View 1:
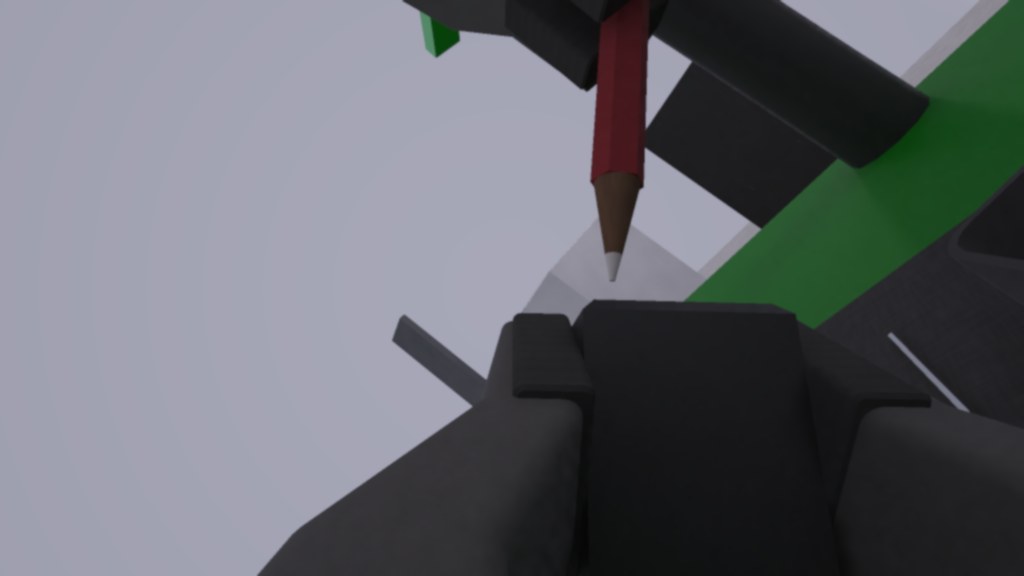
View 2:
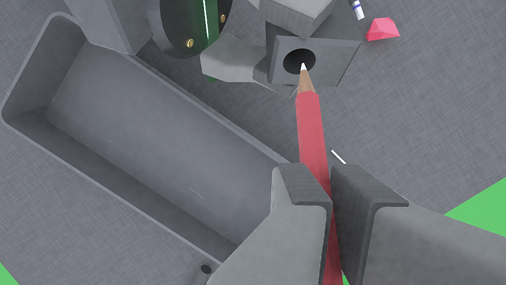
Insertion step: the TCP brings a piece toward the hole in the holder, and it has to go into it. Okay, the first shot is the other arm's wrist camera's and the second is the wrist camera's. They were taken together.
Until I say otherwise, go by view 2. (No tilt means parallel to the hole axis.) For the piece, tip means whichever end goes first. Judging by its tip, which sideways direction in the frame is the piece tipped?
Right

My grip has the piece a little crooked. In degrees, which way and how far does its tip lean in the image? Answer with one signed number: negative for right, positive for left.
-2°

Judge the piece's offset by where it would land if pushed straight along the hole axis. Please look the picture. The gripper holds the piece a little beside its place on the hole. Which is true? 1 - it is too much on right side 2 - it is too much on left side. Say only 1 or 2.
1

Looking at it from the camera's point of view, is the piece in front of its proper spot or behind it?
front

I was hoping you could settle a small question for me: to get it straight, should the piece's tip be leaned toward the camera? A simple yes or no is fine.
No

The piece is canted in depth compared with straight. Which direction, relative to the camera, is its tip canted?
Toward the camera
